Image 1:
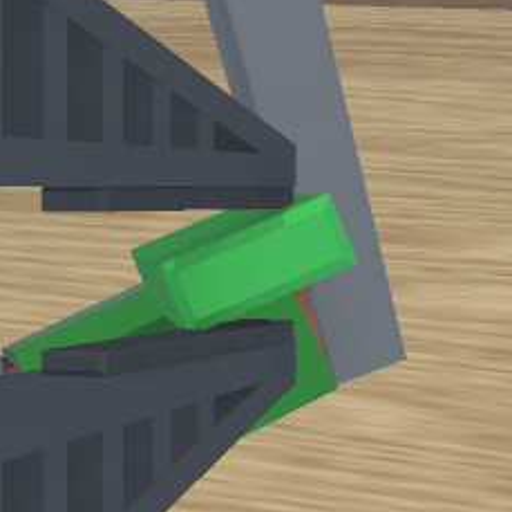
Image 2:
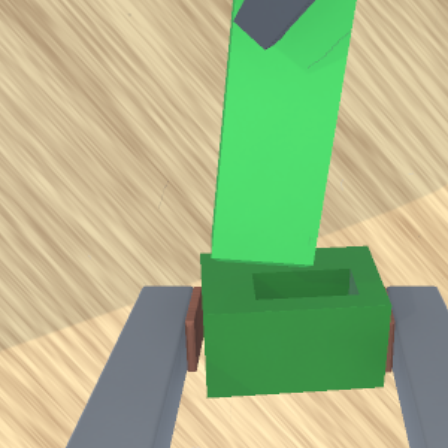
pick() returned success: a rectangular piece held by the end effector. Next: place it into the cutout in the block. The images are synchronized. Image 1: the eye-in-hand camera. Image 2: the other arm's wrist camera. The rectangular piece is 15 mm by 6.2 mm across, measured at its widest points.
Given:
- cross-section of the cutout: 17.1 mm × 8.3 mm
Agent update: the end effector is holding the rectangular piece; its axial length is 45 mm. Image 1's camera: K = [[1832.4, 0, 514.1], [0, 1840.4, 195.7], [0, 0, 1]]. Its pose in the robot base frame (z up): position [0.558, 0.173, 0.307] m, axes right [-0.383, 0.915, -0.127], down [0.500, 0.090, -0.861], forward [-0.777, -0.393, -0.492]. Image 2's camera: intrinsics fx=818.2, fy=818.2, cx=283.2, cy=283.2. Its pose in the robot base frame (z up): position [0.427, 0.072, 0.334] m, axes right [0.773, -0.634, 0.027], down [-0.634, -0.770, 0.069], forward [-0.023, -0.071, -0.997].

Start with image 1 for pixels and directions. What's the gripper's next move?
Tilt the rectangular piece's back end 5° right and 4° up in the image, pivoting on its tip. Move the rectangular piece 3 mm left and 12 mm down in the image. Then push it straight in.

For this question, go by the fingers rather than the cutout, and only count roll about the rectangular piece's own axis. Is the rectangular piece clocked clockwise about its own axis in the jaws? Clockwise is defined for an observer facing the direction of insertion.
No
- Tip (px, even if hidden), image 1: [207, 249]
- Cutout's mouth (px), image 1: [156, 361]
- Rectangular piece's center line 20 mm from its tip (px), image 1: [227, 255]
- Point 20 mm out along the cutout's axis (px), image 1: [190, 364]
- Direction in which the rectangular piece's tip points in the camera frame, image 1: [-0.26, 0.00, 0.97]
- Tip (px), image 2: [260, 257]
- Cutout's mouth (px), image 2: [304, 283]
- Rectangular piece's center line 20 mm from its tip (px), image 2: [276, 130]
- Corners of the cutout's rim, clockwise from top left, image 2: [251, 273], [350, 268], [359, 294], [255, 299]
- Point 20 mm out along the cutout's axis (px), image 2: [307, 174]
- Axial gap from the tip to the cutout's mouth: 11 mm
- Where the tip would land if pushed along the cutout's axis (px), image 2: [260, 317]
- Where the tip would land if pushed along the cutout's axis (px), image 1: [188, 253]

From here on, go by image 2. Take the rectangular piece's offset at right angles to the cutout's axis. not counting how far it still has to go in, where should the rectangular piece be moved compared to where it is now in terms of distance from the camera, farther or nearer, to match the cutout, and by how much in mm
farther, 10 mm

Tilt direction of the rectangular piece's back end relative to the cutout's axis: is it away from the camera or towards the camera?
Away

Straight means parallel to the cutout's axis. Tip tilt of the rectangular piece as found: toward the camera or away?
As found, the tip is tilted 2° toward the camera.
